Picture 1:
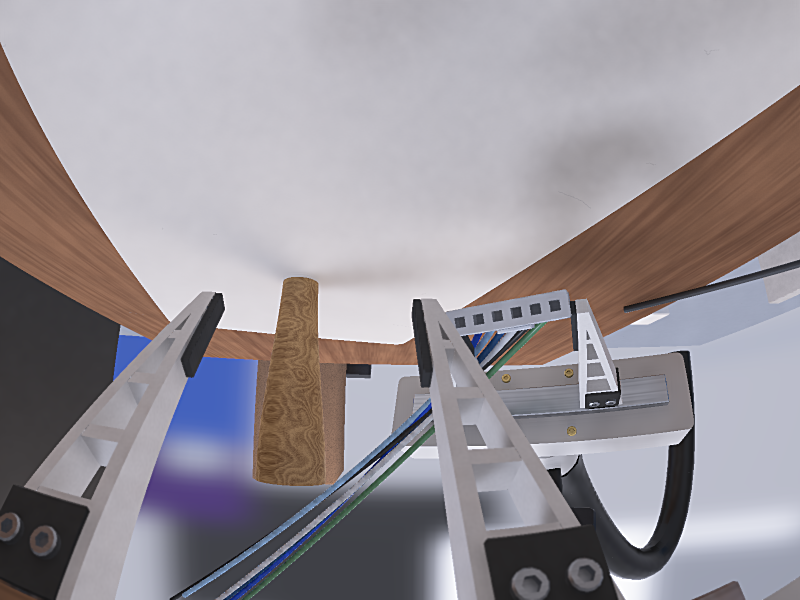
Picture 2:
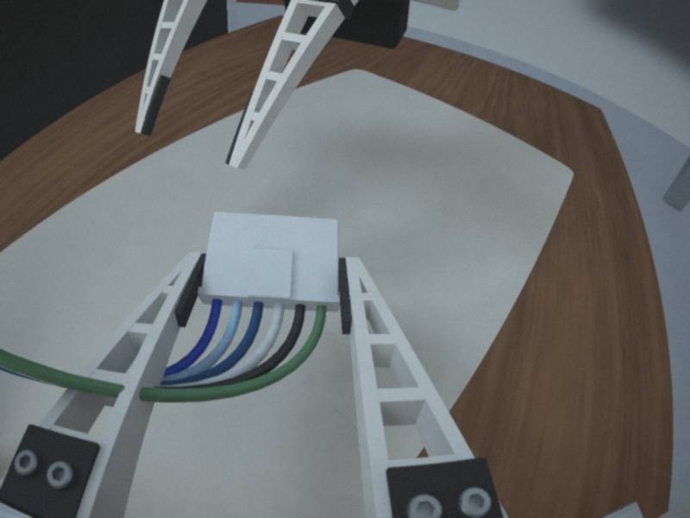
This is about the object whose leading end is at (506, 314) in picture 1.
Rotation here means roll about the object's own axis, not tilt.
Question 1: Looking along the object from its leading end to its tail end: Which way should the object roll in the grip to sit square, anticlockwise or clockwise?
Clockwise

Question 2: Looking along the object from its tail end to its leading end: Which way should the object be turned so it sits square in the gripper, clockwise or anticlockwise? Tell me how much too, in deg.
Anticlockwise, 3.8°

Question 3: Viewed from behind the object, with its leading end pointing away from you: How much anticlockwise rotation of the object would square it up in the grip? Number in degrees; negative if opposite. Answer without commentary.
3.8

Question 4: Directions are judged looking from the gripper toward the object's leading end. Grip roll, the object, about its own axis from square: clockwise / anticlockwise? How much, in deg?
Clockwise, 3.8°

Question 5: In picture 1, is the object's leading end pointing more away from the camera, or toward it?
Toward

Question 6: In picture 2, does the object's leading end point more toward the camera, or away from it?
Away
